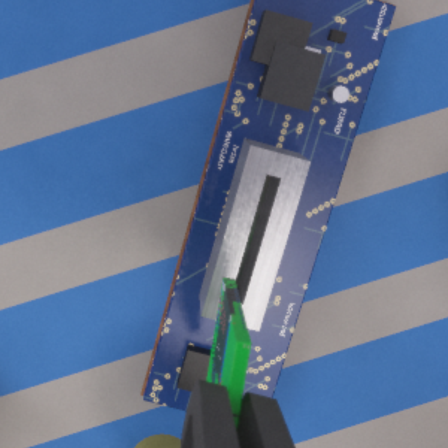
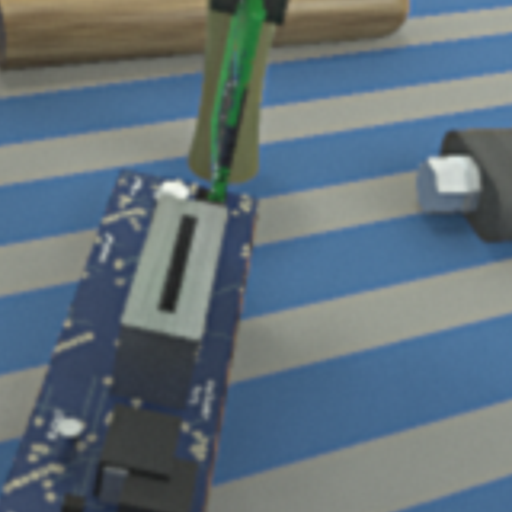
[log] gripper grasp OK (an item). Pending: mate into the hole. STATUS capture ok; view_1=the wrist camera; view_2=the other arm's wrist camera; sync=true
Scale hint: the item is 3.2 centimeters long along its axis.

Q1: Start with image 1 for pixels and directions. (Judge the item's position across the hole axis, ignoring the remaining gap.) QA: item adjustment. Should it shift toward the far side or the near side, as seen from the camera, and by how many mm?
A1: Near side, 14.5 mm

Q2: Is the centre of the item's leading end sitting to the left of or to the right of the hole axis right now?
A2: left

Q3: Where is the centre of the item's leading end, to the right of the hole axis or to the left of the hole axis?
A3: left

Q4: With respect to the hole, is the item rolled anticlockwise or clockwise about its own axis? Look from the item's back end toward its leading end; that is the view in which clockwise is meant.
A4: anticlockwise

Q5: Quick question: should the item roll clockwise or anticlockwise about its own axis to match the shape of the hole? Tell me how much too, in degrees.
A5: 7° clockwise

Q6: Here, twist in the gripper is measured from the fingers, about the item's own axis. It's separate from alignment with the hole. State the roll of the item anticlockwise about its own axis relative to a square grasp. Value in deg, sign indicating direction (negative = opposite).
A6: +7
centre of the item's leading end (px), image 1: [218, 342]
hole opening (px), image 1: [254, 240]
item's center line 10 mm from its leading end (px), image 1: [221, 363]
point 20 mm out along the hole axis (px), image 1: [267, 269]
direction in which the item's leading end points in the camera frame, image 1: [0.00, -0.20, 0.98]
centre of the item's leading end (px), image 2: [217, 159]
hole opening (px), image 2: [178, 261]
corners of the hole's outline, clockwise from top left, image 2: [182, 213], [198, 217], [174, 314], [156, 310]
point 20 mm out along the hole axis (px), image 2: [200, 151]
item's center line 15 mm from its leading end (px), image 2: [234, 79]
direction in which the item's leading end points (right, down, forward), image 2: [-0.19, 0.83, 0.53]
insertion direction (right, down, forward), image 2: [-0.19, 0.83, 0.53]
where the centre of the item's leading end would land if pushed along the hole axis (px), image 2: [209, 199]
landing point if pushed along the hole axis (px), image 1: [216, 327]
